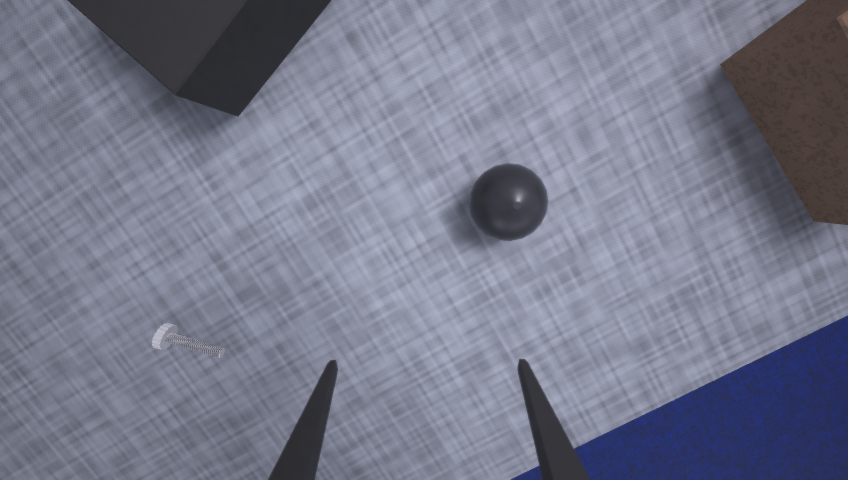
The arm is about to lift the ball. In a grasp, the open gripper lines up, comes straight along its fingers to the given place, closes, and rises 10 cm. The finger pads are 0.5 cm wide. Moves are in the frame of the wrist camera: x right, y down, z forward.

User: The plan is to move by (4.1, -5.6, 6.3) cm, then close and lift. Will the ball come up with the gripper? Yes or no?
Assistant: Yes

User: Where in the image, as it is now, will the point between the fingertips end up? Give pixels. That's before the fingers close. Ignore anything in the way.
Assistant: (510, 203)

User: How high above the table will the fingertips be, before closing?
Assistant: 2.4 cm

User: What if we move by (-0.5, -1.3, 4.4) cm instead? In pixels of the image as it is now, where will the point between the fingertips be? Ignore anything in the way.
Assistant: (415, 299)

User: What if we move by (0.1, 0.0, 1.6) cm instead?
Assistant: (430, 348)

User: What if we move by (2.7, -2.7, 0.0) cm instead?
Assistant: (513, 277)
